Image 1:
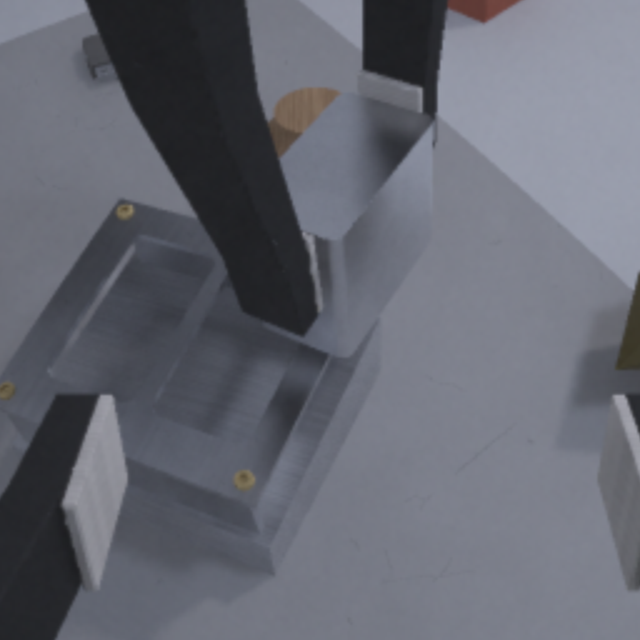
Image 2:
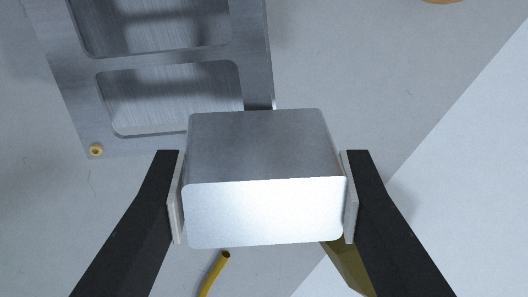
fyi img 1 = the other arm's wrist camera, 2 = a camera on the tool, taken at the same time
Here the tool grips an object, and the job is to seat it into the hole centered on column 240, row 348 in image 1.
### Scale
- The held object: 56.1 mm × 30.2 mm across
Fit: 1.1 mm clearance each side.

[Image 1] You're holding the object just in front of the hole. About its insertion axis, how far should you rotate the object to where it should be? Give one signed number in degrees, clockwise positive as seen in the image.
-6°

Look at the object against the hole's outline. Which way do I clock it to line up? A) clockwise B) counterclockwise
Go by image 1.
B

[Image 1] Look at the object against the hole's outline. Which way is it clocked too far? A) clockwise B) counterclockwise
A

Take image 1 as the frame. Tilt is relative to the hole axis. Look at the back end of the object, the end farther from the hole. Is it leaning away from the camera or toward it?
Away

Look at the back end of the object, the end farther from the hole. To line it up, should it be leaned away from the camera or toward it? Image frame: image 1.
Toward it

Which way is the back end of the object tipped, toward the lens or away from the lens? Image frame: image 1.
Away from the lens

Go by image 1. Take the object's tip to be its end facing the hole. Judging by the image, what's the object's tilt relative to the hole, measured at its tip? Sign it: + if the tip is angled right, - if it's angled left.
-2°

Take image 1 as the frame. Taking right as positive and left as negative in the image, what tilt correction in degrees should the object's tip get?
2°

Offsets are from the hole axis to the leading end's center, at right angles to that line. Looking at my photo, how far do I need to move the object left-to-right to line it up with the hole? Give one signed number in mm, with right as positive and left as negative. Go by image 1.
-36 mm

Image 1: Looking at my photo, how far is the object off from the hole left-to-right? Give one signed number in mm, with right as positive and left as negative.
+36 mm

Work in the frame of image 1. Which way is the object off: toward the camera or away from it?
Away from the camera, 16 mm.
